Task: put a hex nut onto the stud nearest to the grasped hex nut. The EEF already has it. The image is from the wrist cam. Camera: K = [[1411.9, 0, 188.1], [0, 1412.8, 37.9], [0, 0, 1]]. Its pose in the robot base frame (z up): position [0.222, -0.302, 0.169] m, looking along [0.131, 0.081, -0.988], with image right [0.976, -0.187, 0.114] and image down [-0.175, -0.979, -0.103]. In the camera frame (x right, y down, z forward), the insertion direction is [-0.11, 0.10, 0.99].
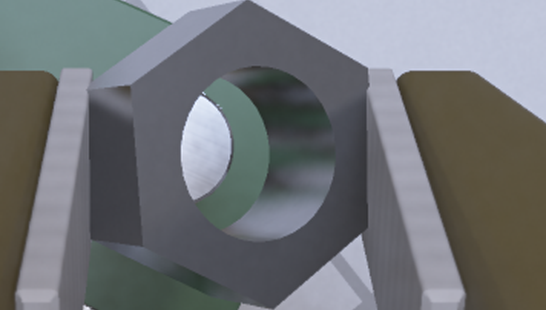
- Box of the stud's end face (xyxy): [114, 85, 234, 206]
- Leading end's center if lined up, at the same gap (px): (207, 137)
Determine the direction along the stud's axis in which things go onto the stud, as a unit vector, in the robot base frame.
[0.00, 0.00, -1.00]
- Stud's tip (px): (174, 145)
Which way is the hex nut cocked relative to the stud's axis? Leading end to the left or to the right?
Left
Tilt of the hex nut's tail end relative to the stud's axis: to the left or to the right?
Right
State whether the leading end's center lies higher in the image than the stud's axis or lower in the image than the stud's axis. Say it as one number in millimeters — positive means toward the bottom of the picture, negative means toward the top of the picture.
1.3
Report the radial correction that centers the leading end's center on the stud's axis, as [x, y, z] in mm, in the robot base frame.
[0.9, 1.1, 0.0]
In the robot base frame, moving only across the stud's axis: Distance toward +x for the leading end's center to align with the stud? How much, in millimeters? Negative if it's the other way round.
0.9
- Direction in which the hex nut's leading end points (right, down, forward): [-0.42, 0.08, 0.90]
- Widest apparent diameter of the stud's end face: 121 px
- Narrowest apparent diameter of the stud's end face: 119 px
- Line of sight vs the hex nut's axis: 26°
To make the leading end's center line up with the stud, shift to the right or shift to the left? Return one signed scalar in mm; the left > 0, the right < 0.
-0.7
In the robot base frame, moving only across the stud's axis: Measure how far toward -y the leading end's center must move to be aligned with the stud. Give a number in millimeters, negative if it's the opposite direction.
-1.1
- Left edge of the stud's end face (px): (114, 145)
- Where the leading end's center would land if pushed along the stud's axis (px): (167, 159)
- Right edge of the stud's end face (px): (234, 146)
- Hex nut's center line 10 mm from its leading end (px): (259, 153)
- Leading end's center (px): (198, 153)
